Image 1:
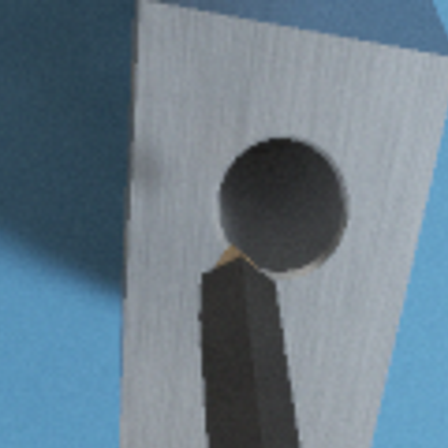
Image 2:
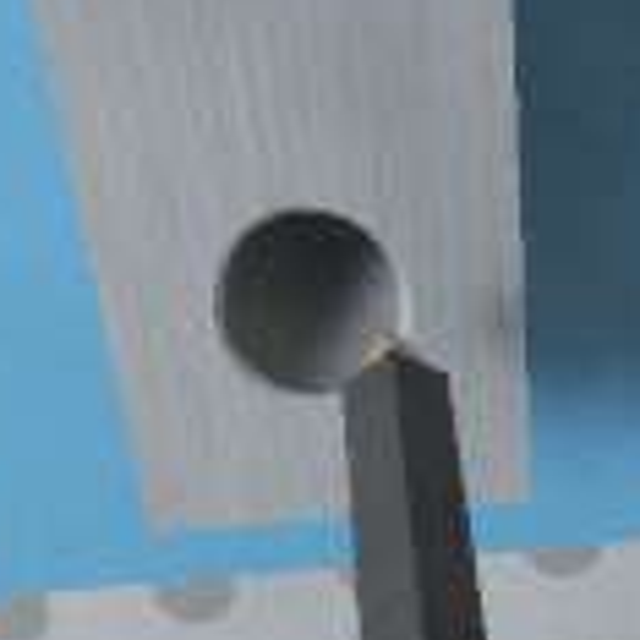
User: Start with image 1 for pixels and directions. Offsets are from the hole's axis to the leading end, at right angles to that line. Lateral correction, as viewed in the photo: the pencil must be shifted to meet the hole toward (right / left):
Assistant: Right
